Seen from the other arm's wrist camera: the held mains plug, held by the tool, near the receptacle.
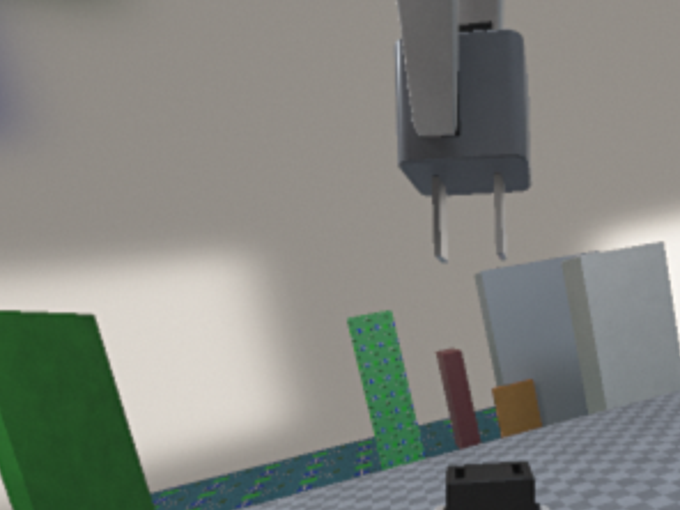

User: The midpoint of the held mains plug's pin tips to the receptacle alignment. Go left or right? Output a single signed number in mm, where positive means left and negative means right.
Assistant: -2
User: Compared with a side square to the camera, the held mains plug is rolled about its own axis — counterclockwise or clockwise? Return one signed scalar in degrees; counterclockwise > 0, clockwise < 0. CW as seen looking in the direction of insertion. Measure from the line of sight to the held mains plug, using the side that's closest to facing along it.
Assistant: -10
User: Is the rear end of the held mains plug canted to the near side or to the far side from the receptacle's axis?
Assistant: Far side
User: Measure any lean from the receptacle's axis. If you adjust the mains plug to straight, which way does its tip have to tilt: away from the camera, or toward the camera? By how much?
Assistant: Away from the camera, 9 degrees
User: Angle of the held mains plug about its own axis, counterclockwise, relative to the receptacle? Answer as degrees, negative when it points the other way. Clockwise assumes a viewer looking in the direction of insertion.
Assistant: -11
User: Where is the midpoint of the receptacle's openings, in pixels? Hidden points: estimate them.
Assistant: (488, 470)
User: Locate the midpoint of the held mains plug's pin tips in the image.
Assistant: (471, 259)
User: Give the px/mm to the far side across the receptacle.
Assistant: 1.6
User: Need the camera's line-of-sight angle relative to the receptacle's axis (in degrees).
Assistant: 70
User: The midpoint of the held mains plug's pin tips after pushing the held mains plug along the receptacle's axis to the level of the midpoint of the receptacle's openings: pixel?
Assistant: (479, 471)
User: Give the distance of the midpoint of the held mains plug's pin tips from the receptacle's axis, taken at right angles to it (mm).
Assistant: 2
